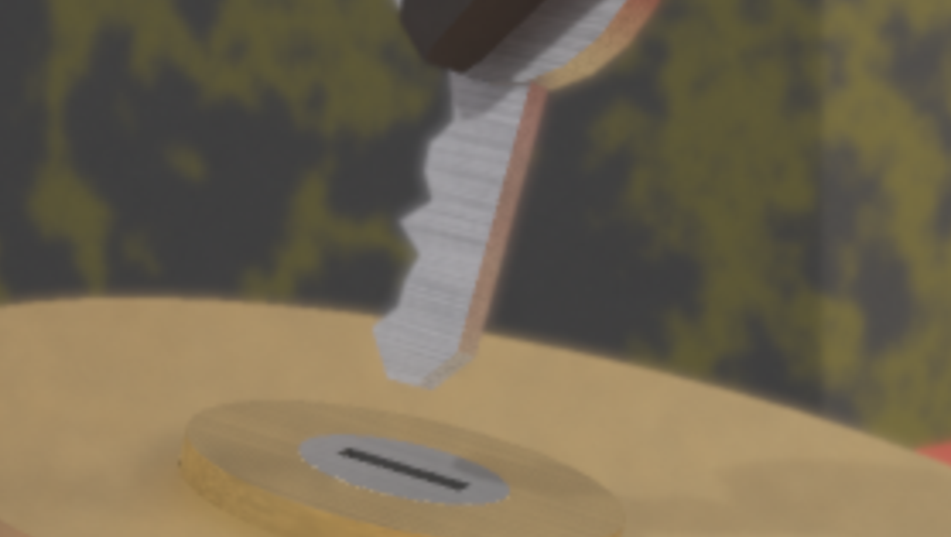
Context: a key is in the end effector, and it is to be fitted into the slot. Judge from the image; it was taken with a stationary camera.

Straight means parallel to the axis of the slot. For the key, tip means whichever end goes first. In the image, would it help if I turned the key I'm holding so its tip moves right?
Yes

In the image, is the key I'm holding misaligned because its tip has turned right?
No

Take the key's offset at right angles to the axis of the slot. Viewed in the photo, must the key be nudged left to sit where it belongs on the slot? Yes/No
No

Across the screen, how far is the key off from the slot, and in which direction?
0.7 mm to the left

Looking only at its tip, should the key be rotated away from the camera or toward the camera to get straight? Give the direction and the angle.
Away from the camera, 13°
